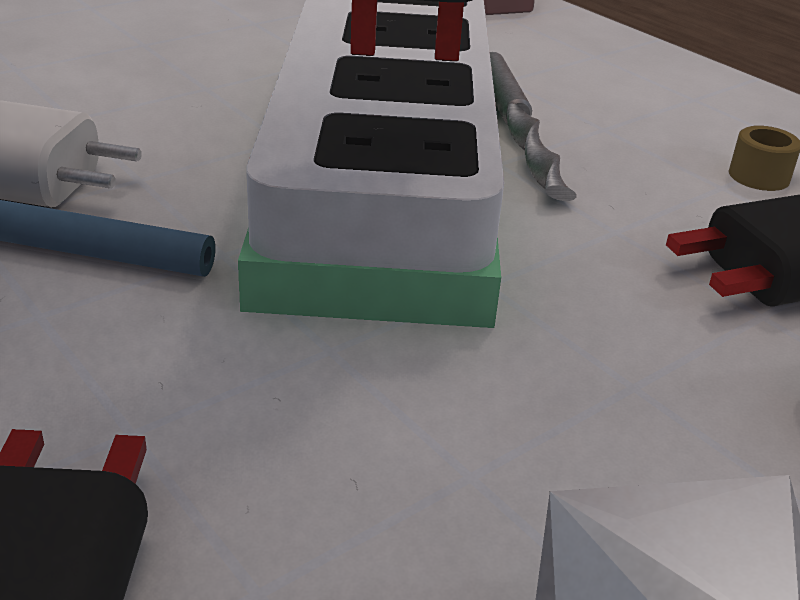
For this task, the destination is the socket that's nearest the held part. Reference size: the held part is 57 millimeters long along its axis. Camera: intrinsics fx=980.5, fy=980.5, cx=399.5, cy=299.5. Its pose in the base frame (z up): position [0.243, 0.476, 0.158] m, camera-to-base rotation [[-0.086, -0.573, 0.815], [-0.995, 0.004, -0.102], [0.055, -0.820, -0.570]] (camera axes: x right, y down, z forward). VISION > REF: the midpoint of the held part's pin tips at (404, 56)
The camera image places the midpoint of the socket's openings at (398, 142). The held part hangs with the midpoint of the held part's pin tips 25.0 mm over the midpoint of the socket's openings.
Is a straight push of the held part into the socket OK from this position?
Yes. It's lined up and straight, so push it straight in.
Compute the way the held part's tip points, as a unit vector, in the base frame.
[0.00, 0.00, -1.00]
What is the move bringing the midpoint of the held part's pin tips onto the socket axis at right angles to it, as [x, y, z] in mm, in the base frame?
[-0.1, 0.4, 0.0]
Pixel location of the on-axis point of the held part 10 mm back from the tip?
(406, 18)
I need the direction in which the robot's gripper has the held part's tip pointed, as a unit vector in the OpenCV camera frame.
[-0.06, 0.82, 0.57]
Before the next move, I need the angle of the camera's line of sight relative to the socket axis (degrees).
64°
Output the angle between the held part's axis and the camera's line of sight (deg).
69°
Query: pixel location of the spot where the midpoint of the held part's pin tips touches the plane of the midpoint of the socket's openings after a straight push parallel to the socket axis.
(399, 142)
